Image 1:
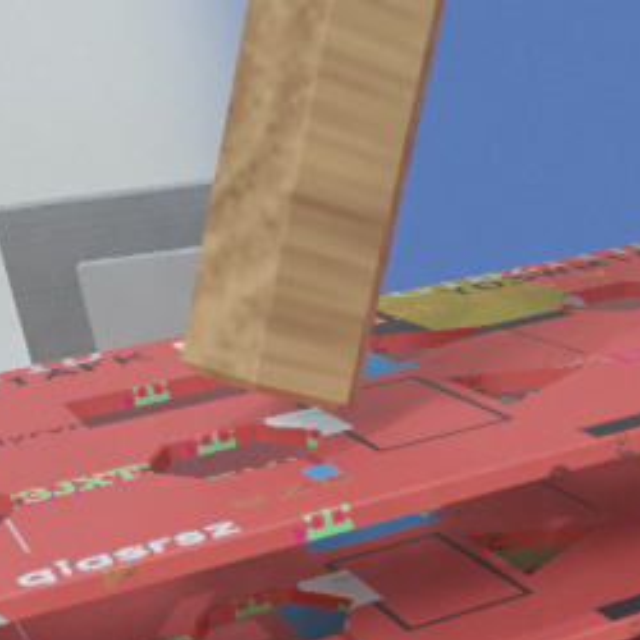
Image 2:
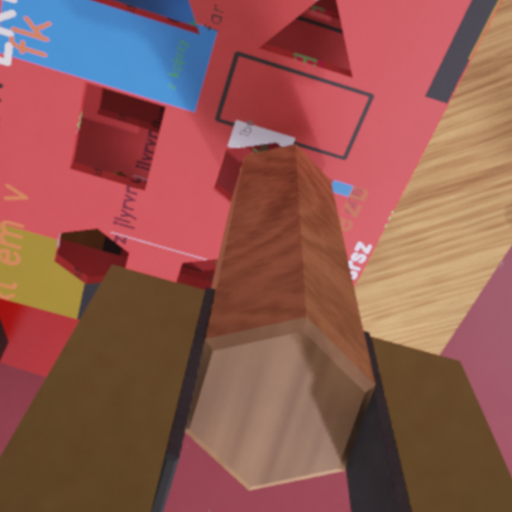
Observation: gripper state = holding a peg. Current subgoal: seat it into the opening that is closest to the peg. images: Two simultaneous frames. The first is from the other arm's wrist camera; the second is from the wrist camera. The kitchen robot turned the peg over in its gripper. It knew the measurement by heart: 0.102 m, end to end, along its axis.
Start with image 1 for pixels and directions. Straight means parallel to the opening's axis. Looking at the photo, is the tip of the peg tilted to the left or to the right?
To the left.
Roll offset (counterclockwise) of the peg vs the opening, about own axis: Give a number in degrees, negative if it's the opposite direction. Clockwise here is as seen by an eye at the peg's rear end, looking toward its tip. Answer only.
1.3
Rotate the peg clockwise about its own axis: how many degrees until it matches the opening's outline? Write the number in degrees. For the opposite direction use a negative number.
1.3
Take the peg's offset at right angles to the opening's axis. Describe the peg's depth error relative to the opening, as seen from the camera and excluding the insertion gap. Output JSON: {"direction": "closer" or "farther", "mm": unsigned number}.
{"direction": "closer", "mm": 2.5}
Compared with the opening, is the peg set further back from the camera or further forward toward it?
Further forward
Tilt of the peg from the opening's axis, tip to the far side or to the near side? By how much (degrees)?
8.5 degrees to the near side
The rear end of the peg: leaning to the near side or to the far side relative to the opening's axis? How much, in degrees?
8.5 degrees to the far side
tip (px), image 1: (270, 389)
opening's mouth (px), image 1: (235, 448)
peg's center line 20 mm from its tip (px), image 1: (303, 228)
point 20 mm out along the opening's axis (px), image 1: (202, 291)
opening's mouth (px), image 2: (262, 182)
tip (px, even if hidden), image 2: (280, 190)
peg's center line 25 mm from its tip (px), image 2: (280, 221)
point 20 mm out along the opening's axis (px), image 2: (251, 236)
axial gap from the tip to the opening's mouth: 7.4 mm
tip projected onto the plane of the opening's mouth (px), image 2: (283, 171)
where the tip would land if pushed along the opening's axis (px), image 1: (281, 446)
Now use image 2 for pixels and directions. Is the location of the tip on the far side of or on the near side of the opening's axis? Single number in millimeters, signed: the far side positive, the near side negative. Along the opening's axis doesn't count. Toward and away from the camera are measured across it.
-4.4
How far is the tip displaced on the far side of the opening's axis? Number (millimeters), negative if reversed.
-4.4
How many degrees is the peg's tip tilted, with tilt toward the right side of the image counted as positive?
-1.7°
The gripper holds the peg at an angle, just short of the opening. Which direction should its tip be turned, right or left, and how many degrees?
Right, 1.7 degrees
